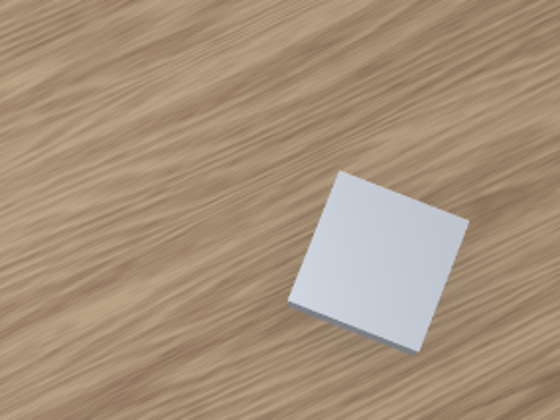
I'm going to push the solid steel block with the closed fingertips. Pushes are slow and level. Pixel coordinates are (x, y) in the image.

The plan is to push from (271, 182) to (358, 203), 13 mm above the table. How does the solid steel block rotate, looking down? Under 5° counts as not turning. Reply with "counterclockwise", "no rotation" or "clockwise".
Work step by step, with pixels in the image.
In the image, it goes mostly right.
The center of mass is at (376, 265).
The push's line passes above the center of mass.
Pushing right, above the center of mass, turns it clockwise.
Answer: clockwise
